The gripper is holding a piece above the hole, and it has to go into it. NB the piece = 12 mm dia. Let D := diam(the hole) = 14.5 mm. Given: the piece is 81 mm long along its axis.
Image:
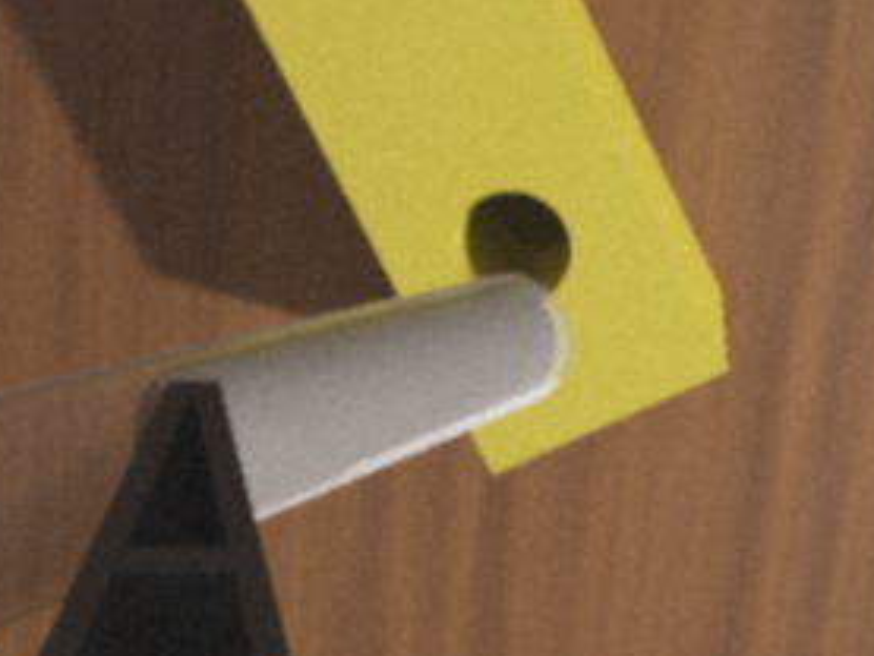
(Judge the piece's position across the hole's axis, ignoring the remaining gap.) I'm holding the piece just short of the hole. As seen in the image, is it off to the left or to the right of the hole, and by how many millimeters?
To the right, 5 mm
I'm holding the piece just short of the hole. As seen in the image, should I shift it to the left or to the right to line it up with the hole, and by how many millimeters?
To the left, 5 mm
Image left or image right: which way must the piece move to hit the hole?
Image left
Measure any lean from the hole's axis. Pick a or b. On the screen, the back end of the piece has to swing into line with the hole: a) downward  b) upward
a
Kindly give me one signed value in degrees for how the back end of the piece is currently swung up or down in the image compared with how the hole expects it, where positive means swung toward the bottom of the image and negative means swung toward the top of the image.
-6.2°
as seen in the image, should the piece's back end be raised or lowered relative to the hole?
it should be lowered.
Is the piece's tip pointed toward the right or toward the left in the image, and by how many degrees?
Toward the right, 19.5°
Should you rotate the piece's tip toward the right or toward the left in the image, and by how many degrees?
Toward the left, 19.5°
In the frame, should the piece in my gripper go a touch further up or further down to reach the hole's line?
down
